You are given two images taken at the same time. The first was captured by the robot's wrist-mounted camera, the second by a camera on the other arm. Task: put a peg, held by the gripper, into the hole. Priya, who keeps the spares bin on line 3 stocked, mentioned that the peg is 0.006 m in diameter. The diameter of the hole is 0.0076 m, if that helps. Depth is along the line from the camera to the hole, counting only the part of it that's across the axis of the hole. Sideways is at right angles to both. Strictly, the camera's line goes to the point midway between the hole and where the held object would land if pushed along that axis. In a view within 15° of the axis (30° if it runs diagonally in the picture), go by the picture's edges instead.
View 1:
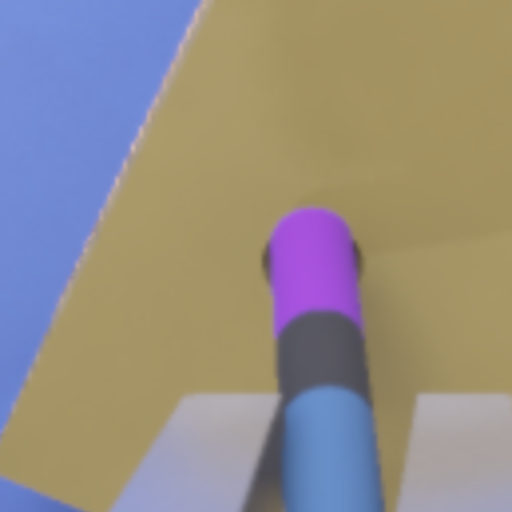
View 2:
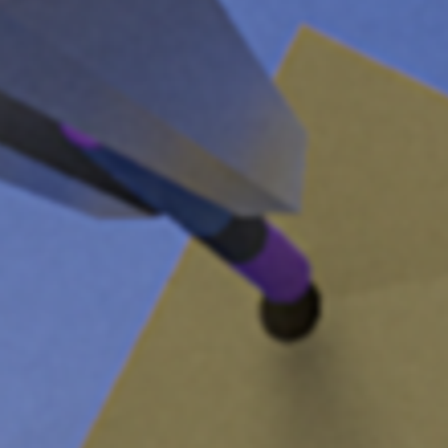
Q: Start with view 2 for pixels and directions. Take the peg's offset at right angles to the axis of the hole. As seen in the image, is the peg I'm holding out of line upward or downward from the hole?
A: upward

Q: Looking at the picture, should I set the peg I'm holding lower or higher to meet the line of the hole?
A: lower

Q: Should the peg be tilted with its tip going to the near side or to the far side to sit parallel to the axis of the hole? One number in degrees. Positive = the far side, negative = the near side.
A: -7

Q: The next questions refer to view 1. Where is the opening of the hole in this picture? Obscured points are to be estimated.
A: (312, 264)

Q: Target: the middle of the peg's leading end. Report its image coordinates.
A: (311, 242)

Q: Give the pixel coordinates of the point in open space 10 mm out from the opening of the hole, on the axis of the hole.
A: (297, 328)

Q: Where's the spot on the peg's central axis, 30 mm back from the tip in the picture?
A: (329, 460)

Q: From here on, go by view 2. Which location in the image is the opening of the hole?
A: (290, 308)

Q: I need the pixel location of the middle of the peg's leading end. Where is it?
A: (285, 274)

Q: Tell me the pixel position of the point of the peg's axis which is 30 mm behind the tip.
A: (189, 191)

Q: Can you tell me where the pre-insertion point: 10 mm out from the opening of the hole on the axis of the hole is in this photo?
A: (249, 285)

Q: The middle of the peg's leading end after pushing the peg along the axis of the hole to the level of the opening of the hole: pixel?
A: (294, 280)

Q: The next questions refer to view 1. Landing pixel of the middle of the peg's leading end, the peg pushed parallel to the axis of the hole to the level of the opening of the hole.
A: (314, 228)
